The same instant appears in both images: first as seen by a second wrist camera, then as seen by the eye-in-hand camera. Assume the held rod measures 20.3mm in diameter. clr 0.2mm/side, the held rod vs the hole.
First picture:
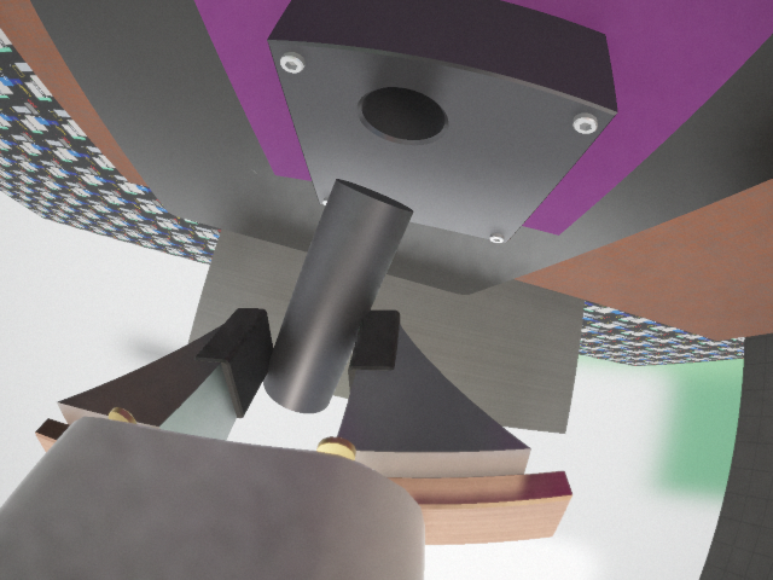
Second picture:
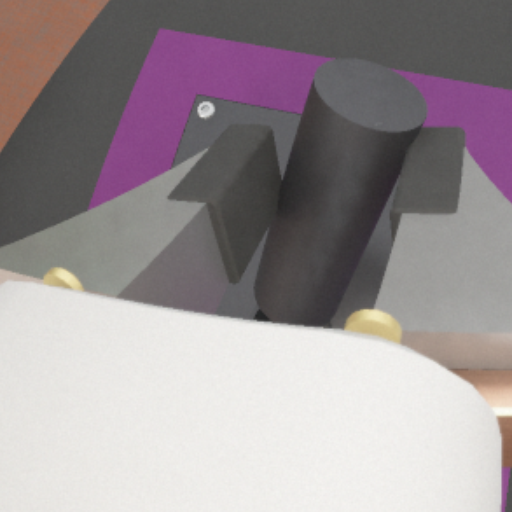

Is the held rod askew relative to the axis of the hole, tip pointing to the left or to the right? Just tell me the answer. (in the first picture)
Right
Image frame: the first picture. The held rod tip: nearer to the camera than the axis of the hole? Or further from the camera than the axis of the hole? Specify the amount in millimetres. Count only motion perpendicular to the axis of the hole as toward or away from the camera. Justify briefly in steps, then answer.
Tip at (375, 194), hole at (402, 118)
Gap along the axis ≈ 18.0 mm
Pushed straight in, it lands at (390, 134)
Its miss has a component of 18.6 px further from the camera
Scale that way ≈ 2.29 px/mm
Offset = 18.6 / 2.29 = 8.1 mm
So: 8.1 mm further
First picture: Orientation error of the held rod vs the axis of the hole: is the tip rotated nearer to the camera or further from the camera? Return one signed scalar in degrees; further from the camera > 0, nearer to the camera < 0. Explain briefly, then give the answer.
If it were straight, the held rod would be seen about 65° from end-on
It's seen about 95° from end-on
Its tail end leans 95 - 65 = 30° further from the camera, so its tip points nearer to the camera
So: -30
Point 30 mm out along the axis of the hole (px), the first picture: (373, 230)
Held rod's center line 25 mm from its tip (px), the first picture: (337, 286)
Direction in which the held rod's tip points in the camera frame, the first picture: [0.39, -0.88, -0.27]
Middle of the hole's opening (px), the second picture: (289, 331)
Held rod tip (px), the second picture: (296, 294)
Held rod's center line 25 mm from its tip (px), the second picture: (321, 225)
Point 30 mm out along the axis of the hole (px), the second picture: (271, 317)
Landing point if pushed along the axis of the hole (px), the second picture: (304, 305)
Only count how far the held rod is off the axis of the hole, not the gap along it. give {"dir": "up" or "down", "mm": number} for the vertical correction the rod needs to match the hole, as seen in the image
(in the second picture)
{"dir": "down", "mm": 7.5}
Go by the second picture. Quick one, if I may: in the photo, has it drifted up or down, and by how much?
Up, 7.5 mm
